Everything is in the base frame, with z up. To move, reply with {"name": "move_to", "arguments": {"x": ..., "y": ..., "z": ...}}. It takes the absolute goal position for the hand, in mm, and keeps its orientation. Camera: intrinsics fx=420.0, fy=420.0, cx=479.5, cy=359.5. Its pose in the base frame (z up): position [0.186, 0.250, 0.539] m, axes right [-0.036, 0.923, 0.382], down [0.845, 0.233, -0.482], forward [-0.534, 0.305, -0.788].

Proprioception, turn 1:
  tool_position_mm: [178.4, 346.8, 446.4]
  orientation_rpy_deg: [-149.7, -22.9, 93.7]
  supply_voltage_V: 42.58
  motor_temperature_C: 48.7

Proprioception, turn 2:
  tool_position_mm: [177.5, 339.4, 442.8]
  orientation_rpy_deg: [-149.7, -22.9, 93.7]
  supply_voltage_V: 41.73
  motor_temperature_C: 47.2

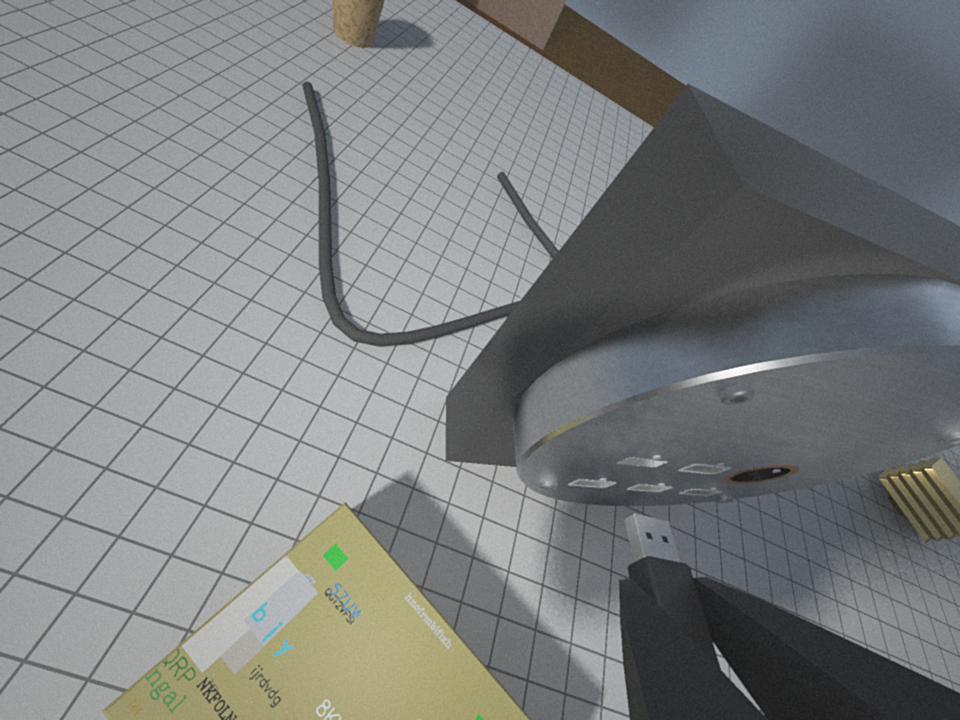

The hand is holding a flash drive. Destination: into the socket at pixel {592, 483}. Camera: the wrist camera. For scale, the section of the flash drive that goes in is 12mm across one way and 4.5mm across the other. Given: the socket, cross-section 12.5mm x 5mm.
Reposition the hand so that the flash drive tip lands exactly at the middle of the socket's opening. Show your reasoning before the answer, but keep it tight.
Now at [177.5, 339.4, 442.8]
Move by [-11.5, -9.2, -10.6]
x: 177.5 - 11.5 = 166.0
y: 339.4 - 9.2 = 330.2
z: 442.8 - 10.6 = 432.2
Final answer: {"name": "move_to", "arguments": {"x": 166.0, "y": 330.2, "z": 432.2}}

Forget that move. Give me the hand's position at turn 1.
[178.4, 346.8, 446.4]
